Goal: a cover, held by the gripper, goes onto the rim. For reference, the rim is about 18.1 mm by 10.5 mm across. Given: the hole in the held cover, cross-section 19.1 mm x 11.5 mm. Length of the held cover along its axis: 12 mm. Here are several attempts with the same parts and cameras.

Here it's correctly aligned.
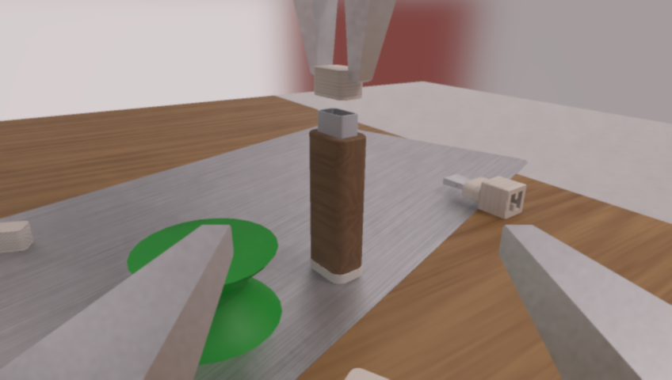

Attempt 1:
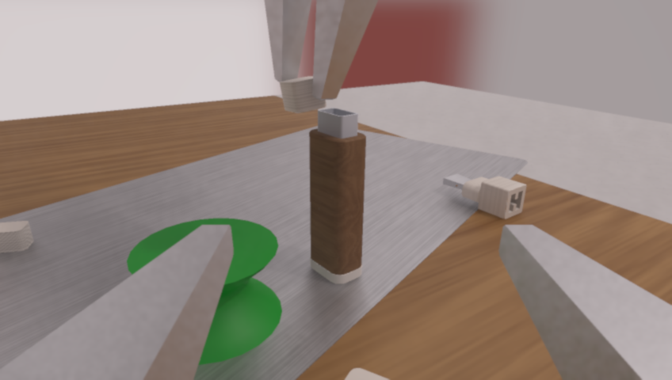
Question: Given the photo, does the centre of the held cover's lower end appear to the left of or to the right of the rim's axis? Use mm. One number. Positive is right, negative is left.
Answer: -14.2
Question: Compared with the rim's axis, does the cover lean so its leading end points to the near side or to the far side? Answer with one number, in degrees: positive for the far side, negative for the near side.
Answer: -4
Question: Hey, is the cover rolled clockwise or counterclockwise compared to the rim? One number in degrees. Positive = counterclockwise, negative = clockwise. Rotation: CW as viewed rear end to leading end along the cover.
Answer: -15
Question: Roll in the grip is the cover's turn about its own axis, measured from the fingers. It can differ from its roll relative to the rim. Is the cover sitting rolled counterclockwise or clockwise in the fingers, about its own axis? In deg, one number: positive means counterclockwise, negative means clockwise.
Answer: -14
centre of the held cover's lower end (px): (305, 108)
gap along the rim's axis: 3.3 mm
